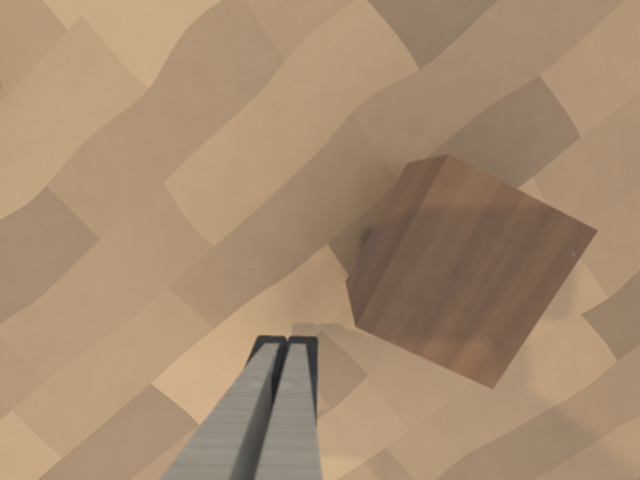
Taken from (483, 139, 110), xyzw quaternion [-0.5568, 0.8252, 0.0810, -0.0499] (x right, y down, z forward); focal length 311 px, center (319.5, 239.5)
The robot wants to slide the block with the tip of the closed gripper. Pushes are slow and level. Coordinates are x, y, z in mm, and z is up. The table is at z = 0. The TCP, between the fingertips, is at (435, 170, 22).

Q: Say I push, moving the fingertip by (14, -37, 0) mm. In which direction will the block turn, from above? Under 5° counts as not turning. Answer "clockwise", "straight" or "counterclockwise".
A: clockwise

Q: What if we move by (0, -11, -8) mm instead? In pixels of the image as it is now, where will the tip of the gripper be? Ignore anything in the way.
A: (321, 338)

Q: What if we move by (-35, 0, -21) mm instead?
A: (328, 407)
